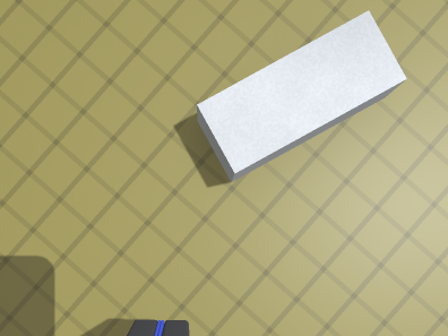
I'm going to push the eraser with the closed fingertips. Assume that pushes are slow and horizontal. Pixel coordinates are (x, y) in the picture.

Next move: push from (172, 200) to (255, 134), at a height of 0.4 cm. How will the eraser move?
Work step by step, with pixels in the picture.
In the picture, it goes mostly right.
The center of mass is at (296, 101).
The push's line passes through the center of mass.
Pushing right, through the center of mass, slides it with almost no turn.
Answer: It slides along with almost no turn.
